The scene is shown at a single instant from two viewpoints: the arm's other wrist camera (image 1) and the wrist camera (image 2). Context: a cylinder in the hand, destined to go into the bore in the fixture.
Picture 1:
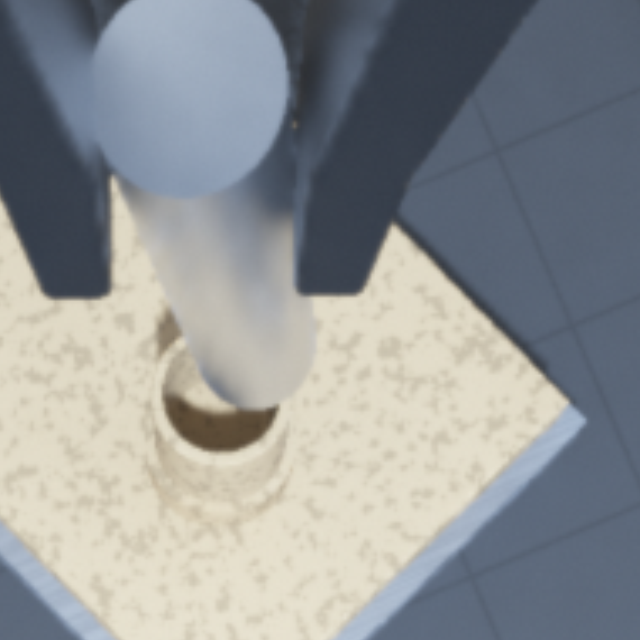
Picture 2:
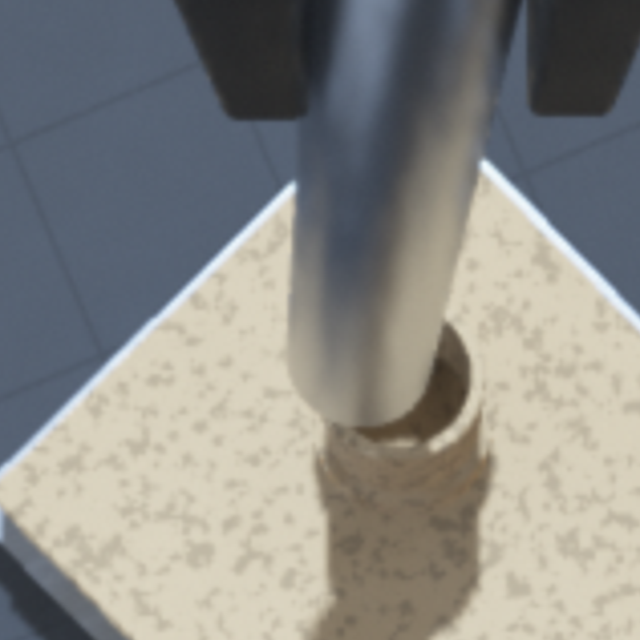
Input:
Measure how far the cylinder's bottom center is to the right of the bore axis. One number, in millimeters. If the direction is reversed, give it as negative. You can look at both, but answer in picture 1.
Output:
5.2
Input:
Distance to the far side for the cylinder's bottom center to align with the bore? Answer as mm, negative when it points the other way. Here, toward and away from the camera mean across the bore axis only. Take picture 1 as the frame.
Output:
-2.2
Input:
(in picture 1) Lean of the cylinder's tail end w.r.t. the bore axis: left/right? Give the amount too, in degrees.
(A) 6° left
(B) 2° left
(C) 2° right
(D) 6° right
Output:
A
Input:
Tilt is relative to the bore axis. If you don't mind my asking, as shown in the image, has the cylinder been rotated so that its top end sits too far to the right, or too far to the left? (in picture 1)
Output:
Its top end sits 6° too far to the left.
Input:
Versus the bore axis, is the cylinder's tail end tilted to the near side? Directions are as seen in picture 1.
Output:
yes
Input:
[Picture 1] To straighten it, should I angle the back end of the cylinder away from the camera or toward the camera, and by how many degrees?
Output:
Away from the camera, 9 degrees
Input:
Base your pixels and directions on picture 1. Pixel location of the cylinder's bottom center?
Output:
(255, 345)
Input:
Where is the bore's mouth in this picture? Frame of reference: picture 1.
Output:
(221, 393)
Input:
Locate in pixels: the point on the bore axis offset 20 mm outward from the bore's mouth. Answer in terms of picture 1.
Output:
(222, 340)
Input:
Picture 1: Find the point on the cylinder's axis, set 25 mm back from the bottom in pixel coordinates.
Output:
(242, 296)
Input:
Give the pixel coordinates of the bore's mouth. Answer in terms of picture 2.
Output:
(400, 375)
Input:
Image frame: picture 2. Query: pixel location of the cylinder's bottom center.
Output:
(358, 358)
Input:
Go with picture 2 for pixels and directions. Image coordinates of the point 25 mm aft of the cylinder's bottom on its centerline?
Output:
(373, 259)
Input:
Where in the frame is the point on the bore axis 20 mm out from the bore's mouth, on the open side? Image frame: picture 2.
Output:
(397, 328)
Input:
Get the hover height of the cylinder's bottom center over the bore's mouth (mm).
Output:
13.8
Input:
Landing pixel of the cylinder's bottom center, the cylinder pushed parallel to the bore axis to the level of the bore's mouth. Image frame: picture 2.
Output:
(362, 389)
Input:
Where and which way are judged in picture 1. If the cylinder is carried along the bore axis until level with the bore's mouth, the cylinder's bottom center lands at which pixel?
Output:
(252, 382)
